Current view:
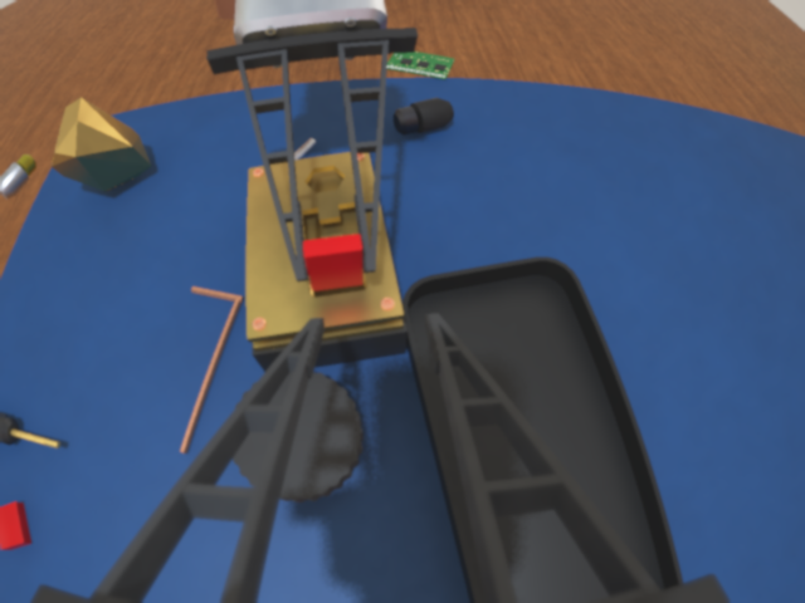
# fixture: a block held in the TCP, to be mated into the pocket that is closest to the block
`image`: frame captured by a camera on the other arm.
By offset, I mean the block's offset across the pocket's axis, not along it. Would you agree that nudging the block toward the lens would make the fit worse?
Yes

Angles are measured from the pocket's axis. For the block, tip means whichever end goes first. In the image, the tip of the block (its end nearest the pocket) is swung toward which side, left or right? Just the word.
left

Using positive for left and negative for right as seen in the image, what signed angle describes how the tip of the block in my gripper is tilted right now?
2.2°

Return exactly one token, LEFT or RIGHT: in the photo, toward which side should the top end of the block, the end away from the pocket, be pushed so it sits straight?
LEFT
